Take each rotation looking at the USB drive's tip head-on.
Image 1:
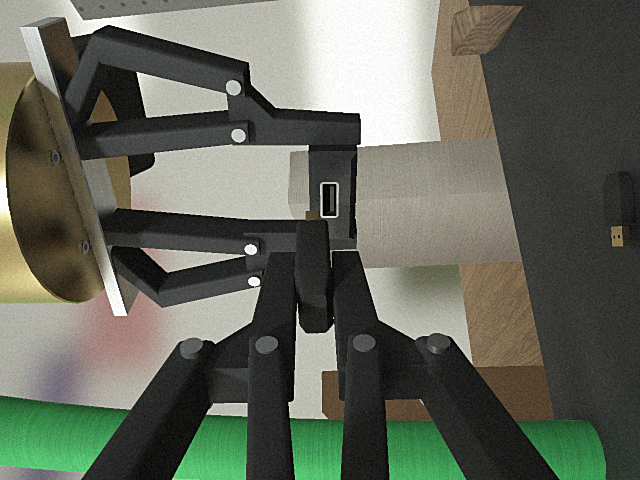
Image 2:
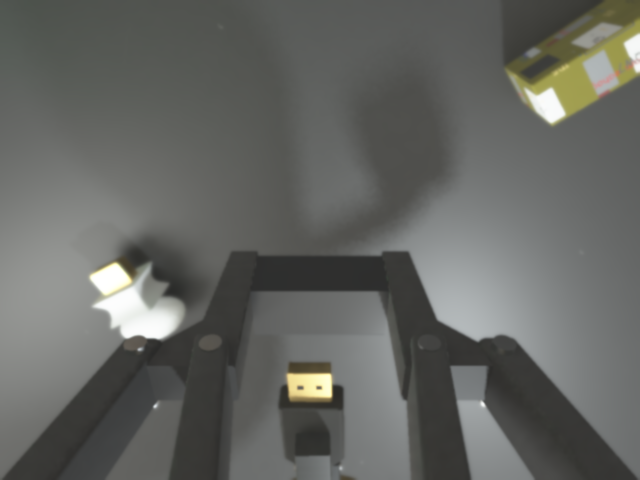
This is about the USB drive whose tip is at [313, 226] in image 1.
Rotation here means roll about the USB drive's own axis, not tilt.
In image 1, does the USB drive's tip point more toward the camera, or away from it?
Away
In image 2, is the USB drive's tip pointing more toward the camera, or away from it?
Toward
